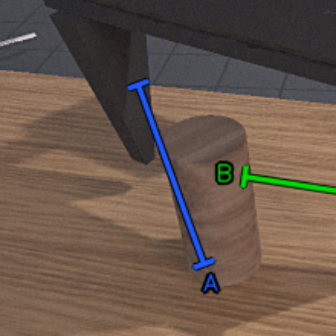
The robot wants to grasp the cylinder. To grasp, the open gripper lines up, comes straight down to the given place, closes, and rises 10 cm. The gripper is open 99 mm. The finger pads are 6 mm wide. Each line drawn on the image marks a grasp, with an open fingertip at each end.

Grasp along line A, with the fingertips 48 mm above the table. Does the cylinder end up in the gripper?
No
